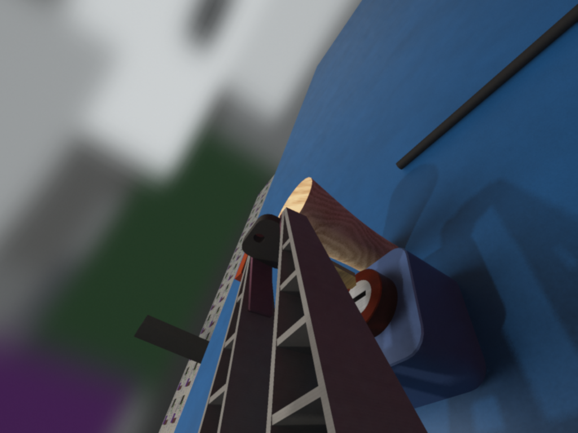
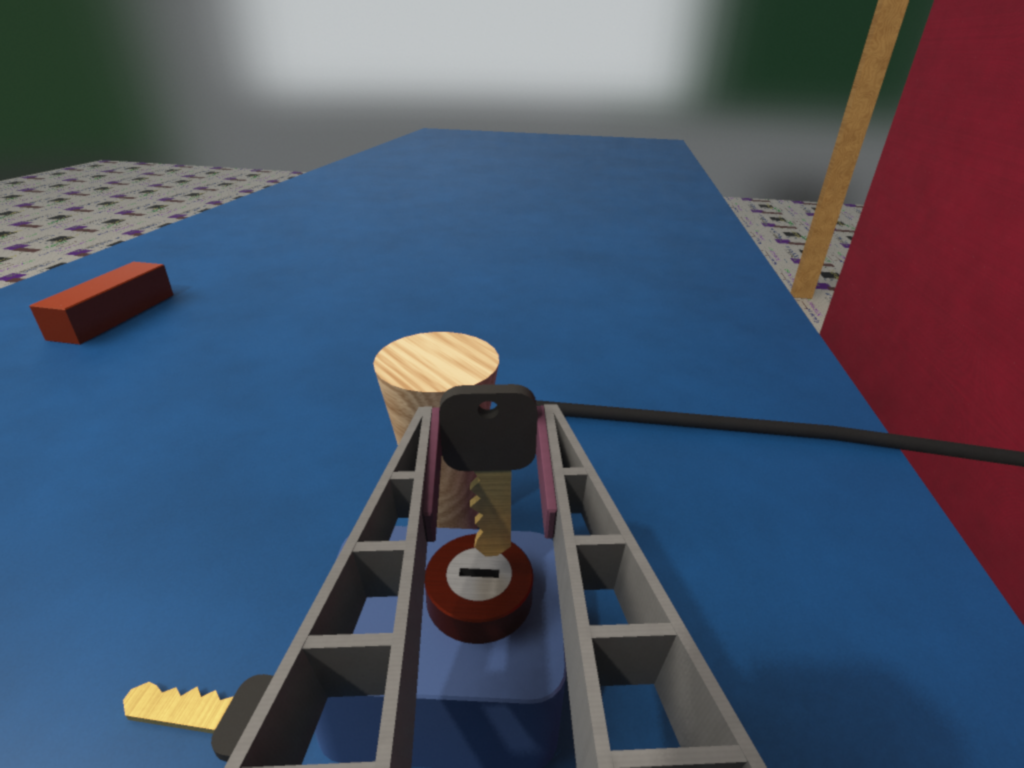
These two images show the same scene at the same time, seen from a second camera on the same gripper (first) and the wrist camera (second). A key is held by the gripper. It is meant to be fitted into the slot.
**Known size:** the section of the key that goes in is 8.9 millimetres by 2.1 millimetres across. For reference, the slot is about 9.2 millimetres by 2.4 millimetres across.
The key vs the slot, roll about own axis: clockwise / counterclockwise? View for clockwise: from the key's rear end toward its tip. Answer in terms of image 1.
Counterclockwise
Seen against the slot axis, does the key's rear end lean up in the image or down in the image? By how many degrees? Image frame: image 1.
1° down
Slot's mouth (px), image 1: x=357, y=298
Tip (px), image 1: x=353, y=285
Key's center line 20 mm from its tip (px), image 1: x=310, y=261
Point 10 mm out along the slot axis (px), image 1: x=336, y=286
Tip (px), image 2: x=491, y=552
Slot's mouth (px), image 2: x=479, y=573
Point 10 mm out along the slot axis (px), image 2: x=478, y=542
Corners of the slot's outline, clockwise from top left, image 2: x=459, y=568, x=499, y=569, x=498, y=578, x=458, y=576
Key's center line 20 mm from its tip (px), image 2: x=489, y=487
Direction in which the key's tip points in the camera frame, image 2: [-0.01, 0.85, 0.53]
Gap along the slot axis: 3.9 mm
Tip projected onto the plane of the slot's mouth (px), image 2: x=491, y=564
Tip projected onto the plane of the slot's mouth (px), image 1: x=361, y=289
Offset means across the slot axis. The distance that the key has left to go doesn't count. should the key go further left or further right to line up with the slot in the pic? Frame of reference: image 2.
further left
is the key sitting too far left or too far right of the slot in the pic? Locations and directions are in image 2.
too far right
